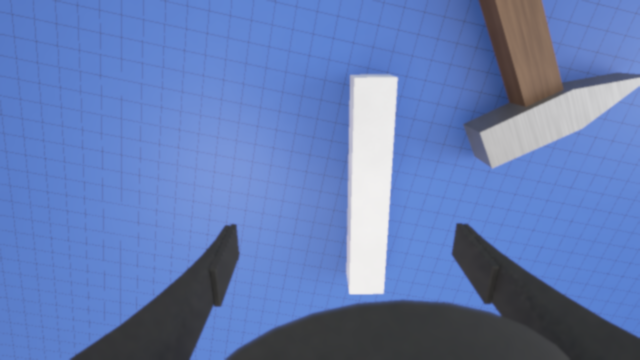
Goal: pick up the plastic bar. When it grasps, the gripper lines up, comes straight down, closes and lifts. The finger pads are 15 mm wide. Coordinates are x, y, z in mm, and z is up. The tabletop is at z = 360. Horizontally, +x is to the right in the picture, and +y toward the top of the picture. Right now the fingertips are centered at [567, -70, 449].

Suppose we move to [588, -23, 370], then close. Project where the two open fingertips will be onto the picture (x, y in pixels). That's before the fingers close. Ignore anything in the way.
[298, 97] and [450, 97]

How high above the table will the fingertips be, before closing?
10 mm

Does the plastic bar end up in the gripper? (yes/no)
yes

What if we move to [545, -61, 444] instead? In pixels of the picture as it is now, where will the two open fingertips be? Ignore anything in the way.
[187, 215] and [399, 214]

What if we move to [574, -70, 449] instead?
[255, 239] and [470, 238]

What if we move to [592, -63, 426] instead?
[303, 200] and [491, 199]

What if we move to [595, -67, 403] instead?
[311, 190] and [475, 189]

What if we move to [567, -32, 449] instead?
[229, 149] and [467, 148]

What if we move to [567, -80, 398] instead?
[259, 208] and [416, 208]

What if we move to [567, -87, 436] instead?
[247, 259] and [437, 257]
